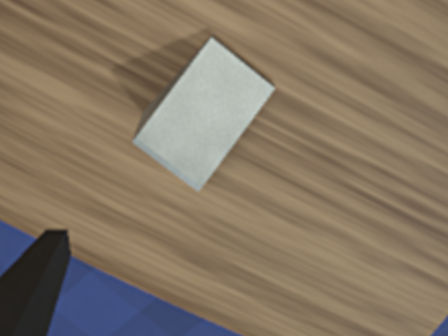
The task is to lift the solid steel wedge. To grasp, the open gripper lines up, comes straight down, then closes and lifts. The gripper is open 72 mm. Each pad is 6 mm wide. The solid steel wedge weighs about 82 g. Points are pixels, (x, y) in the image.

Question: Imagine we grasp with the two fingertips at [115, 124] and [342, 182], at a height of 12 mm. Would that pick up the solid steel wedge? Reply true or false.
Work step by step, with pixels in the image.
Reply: Way in: clear.
The fingers overlap it by 8 mm from their tips.
Width at the pads: 26 mm
Once gripped, the pads press on it about 5° from head-on.
Weight: about 82 g
Center of mass: [196, 118], 9 mm horizontally from the middle of where it's gripped
The pads can hold that.
Answer: true
